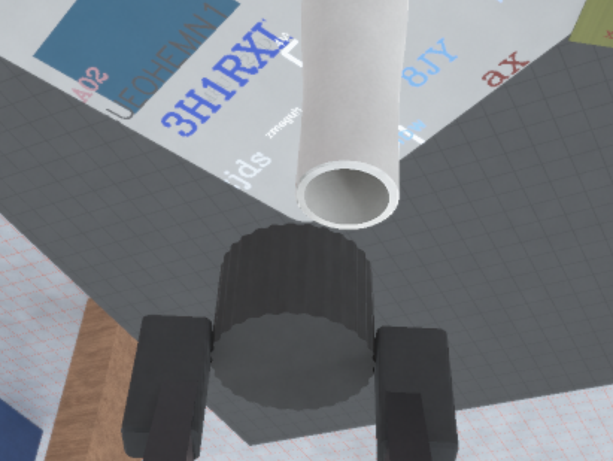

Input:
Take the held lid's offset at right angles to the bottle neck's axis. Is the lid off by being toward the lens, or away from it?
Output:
Away from the lens, 3.9 mm.
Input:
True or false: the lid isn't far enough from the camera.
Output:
False
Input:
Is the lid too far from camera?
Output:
Yes
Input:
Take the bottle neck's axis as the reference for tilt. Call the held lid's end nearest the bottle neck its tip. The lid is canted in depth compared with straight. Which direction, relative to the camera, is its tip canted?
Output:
Away from the camera
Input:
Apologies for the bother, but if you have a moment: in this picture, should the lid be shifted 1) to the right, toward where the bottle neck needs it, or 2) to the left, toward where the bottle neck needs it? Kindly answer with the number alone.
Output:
1
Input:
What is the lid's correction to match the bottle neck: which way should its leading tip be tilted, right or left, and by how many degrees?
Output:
Right, 2 degrees
